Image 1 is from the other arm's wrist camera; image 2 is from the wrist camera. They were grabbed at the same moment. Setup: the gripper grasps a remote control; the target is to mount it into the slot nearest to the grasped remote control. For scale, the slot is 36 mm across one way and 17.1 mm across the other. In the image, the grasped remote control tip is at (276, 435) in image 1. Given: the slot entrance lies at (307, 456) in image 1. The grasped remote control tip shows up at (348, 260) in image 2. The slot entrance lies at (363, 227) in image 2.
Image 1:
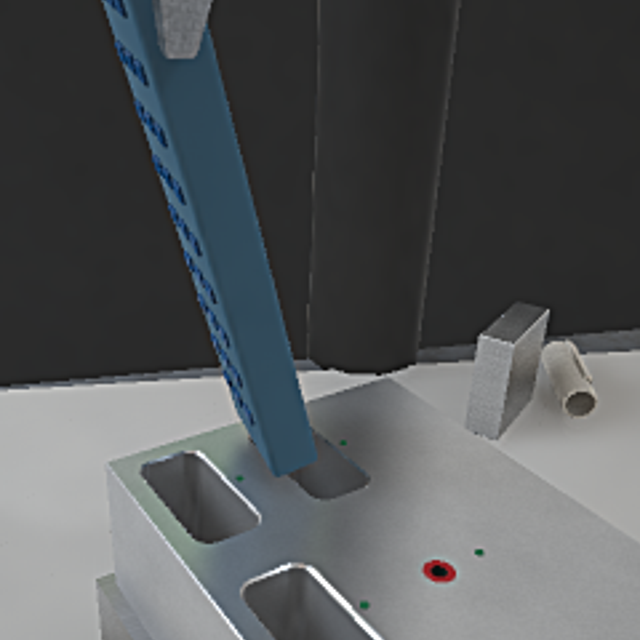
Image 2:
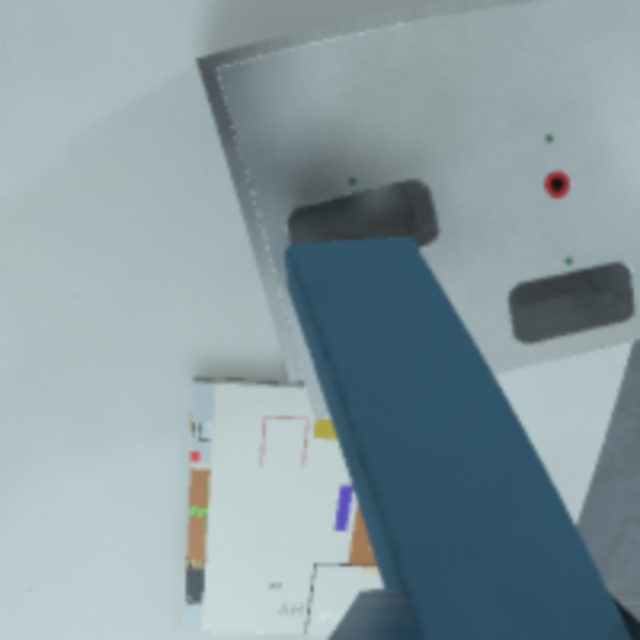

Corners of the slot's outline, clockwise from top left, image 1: (244, 432), (296, 416), (375, 481), (319, 502)
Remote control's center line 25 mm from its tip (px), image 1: (254, 362)
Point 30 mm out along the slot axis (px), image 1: (312, 354)
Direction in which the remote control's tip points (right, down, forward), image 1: [0.23, 0.76, 0.61]
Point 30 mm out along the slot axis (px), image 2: (387, 253)
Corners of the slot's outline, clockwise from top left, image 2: (283, 212), (426, 177), (440, 243), (301, 277)
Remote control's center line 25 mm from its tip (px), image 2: (375, 315)
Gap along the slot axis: 5.0 mm
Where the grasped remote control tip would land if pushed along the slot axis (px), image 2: (345, 256)
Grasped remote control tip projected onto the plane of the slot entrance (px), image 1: (275, 451)
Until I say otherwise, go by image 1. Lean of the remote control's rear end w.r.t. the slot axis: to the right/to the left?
Left
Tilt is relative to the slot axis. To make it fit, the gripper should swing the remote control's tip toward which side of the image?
Left
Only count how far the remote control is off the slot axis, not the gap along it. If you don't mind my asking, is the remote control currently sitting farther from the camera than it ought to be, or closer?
farther
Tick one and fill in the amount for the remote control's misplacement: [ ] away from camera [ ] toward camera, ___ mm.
Away from camera, 1.5 mm
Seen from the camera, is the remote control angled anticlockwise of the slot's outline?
No
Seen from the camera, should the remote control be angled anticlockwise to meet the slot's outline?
Yes
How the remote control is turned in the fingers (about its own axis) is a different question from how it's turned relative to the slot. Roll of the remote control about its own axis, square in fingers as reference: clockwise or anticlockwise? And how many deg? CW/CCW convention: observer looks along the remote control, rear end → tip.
3 deg anticlockwise
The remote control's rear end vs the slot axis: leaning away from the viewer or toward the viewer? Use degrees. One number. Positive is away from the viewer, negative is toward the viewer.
-11
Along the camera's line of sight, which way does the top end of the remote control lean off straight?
Toward the camera
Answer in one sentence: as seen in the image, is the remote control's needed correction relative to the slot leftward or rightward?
Its needed correction is rightward.
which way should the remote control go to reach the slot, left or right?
right
